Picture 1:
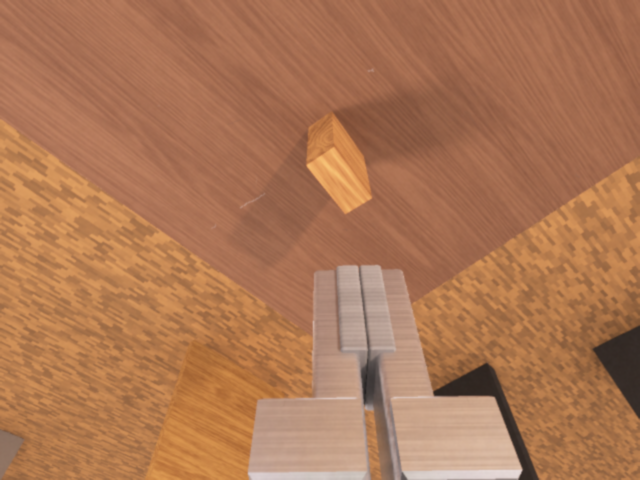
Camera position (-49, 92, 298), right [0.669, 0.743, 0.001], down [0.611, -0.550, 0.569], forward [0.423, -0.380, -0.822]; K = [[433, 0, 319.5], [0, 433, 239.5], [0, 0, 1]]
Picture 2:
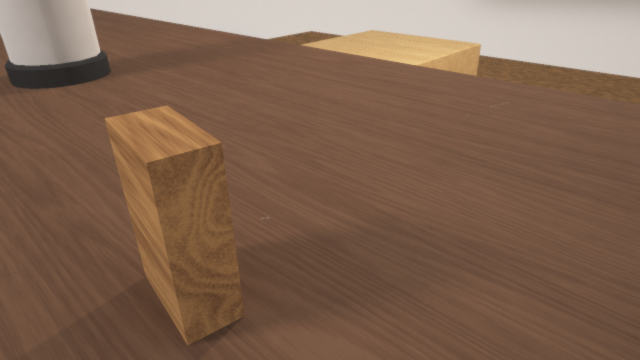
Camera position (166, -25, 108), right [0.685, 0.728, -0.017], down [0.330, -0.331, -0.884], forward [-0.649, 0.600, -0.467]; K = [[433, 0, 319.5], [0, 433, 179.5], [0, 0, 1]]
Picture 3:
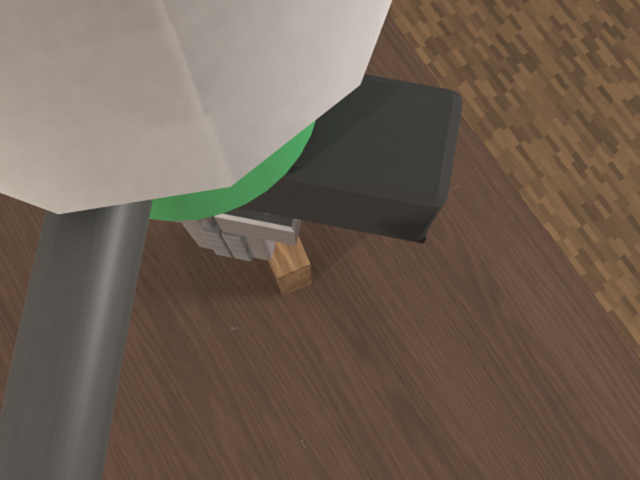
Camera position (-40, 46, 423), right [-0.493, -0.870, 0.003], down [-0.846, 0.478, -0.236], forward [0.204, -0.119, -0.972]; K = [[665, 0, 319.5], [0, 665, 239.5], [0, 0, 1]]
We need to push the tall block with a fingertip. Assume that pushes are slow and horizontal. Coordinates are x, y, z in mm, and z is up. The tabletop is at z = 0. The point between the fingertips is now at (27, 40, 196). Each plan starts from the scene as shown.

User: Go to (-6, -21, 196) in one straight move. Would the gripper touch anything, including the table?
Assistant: No.

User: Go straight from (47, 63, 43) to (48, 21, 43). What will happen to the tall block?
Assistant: It starts to tip over.

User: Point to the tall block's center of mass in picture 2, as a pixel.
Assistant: (177, 220)

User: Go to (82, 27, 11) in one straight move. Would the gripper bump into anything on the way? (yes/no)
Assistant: yes

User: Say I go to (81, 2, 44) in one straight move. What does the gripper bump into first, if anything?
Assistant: The tall block

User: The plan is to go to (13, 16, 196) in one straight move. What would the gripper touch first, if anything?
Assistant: Nothing

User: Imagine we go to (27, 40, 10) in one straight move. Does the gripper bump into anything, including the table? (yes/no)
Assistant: yes
